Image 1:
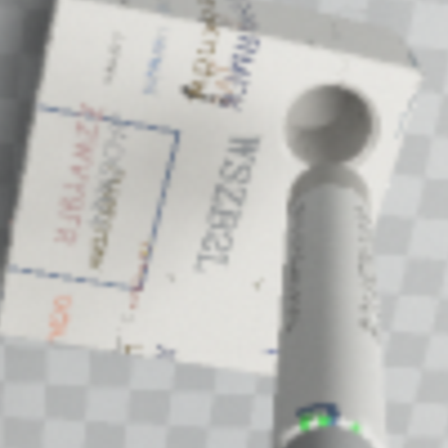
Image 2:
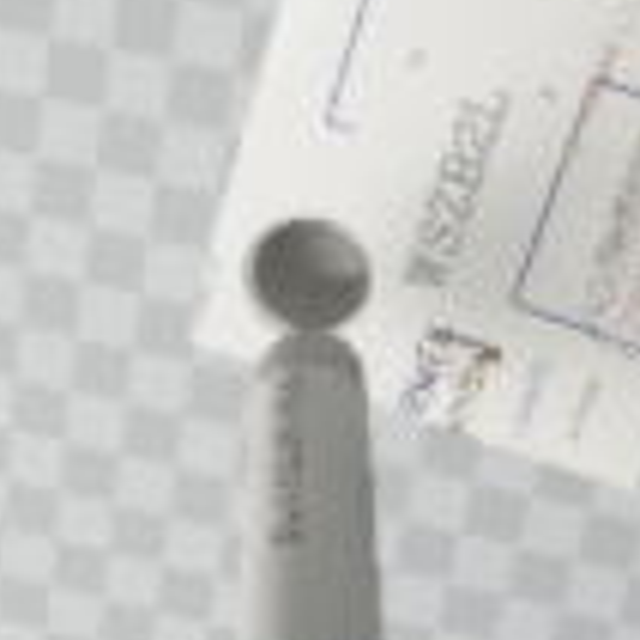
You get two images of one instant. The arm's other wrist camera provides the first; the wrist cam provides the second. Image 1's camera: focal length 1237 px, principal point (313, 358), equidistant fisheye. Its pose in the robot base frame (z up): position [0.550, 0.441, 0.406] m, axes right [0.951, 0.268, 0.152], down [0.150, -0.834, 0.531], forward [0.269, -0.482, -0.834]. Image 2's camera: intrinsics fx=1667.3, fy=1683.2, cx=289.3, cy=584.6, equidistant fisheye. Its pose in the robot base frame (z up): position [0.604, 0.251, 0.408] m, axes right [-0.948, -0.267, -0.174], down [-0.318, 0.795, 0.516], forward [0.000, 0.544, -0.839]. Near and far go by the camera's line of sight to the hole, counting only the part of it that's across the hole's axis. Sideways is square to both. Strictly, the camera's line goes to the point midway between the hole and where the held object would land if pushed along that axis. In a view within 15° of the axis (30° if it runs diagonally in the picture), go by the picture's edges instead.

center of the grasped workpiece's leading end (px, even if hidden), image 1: (329, 198)
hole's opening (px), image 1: (329, 129)
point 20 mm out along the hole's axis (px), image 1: (345, 166)
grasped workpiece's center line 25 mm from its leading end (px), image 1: (329, 258)
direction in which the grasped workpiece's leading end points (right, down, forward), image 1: [0.01, -0.53, 0.85]
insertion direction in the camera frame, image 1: [-0.15, -0.53, 0.83]
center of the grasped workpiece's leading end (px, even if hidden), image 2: (310, 377)
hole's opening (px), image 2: (310, 279)
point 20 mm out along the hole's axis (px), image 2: (288, 327)
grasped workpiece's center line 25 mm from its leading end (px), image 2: (310, 460)
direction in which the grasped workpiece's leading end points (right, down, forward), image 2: [0.01, -0.53, 0.85]
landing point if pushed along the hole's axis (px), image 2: (347, 285)
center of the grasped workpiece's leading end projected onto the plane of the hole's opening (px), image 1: (301, 128)

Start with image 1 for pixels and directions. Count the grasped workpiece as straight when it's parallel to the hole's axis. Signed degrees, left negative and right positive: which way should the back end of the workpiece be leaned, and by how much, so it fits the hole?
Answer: +8.6°

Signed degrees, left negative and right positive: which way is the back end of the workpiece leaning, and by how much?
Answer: -8.6°

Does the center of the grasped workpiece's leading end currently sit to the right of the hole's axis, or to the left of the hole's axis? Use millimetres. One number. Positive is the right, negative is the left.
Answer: -5.3

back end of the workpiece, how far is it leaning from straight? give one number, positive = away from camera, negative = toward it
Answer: -3.8°

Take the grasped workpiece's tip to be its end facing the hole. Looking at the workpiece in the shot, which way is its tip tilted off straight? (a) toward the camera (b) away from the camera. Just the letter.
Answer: b

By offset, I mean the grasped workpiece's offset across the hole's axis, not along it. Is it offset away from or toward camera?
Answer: Toward

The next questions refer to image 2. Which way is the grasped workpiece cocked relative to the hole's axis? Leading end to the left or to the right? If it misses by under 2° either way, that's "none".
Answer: left

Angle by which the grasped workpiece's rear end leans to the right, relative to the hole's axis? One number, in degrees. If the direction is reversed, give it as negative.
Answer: 8.9
